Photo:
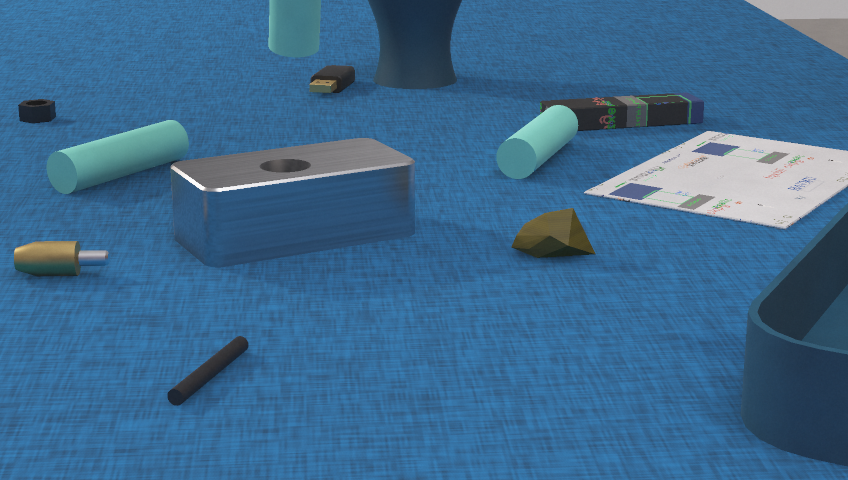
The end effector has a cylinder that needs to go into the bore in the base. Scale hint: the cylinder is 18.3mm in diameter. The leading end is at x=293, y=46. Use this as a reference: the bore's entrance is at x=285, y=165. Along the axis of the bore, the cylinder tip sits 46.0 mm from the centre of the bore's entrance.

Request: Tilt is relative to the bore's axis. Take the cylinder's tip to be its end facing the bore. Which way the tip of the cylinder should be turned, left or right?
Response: It should be turned to the right.
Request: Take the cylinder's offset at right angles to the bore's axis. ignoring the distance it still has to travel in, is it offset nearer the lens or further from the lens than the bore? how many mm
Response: nearer the lens, 5.5 mm
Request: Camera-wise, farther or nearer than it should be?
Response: Nearer
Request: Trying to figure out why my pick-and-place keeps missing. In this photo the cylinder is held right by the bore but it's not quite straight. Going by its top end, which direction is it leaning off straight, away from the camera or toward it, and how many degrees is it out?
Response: Toward the camera, 13°
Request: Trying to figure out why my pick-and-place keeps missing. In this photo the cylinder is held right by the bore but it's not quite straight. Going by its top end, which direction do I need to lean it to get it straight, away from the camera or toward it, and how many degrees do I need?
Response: Away from the camera, 13°
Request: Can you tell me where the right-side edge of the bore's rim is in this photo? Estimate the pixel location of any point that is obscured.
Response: x=311, y=164
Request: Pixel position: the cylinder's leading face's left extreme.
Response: x=268, y=46
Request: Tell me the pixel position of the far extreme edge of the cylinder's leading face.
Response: x=293, y=36
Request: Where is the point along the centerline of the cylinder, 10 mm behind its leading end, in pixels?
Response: x=294, y=21
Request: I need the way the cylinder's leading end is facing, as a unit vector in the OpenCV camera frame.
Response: [-0.08, 0.85, 0.52]
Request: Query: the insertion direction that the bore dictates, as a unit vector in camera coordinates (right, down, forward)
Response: [0.00, 0.95, 0.31]
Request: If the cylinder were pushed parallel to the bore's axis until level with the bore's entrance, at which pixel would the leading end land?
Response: x=297, y=169
